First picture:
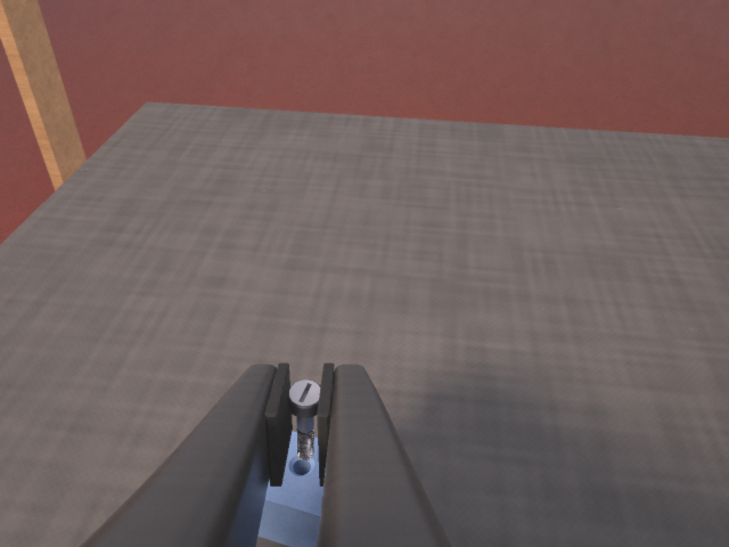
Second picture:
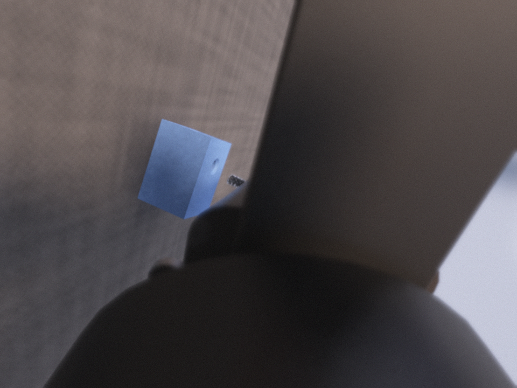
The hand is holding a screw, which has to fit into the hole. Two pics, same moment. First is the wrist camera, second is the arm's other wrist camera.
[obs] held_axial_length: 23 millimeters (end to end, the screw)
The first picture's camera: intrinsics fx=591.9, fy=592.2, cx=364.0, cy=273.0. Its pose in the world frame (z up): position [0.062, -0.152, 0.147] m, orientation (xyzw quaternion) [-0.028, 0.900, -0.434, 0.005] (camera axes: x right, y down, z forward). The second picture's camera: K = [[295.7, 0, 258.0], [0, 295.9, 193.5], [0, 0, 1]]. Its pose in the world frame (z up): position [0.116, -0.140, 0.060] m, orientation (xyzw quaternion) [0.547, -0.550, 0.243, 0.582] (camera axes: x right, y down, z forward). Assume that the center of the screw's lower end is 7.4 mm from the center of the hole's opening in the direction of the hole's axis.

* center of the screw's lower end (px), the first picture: (305, 453)
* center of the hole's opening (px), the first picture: (301, 464)
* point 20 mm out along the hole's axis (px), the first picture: (297, 413)
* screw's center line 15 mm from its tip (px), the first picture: (305, 415)
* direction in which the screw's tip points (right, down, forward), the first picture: [-0.06, 0.76, 0.65]
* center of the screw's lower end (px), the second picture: (229, 178)
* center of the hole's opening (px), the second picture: (214, 166)
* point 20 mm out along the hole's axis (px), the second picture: (264, 186)
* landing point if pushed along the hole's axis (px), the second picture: (211, 171)
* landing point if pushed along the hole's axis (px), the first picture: (307, 471)
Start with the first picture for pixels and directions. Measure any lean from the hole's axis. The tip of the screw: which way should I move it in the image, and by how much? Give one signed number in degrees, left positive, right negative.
-2°
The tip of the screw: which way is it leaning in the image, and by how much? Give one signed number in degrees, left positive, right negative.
2°
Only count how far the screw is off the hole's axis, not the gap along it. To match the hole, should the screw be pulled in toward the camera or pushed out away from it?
Pushed out
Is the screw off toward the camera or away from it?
toward
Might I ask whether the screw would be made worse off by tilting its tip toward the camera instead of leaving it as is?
No
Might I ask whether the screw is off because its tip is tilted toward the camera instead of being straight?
No
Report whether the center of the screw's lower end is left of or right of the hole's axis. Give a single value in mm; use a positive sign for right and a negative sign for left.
+1.2
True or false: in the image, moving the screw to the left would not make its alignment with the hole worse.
True
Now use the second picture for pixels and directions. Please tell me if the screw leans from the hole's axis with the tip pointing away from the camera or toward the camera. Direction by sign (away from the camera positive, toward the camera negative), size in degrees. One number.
+1
